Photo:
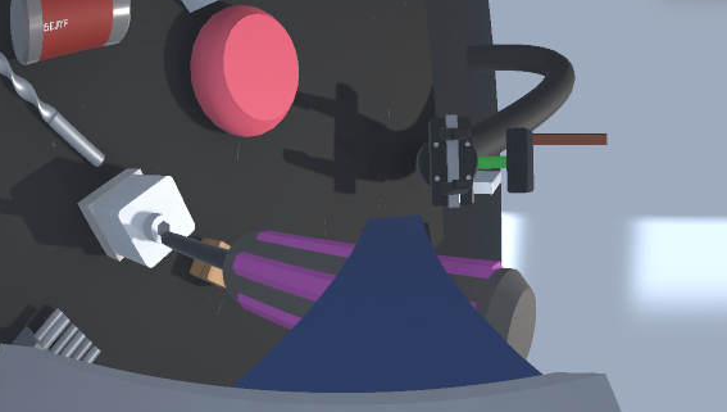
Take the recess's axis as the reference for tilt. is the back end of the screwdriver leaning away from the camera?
no
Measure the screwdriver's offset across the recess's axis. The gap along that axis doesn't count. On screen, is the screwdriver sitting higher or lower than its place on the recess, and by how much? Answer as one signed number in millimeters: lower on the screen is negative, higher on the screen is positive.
-3.6 mm
